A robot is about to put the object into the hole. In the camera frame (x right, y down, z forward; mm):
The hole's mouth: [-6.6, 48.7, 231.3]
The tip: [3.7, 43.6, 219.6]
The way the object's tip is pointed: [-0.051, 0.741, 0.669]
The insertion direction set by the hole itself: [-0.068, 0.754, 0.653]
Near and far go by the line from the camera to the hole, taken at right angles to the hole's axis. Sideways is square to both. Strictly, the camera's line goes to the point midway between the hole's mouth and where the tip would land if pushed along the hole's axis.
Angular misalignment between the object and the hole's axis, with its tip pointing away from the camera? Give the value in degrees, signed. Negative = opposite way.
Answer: 1
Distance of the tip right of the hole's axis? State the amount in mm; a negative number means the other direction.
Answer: 10
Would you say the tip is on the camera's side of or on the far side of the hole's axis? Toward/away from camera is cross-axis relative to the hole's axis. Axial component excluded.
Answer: camera's side
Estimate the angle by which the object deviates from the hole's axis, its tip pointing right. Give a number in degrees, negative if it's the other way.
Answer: 1
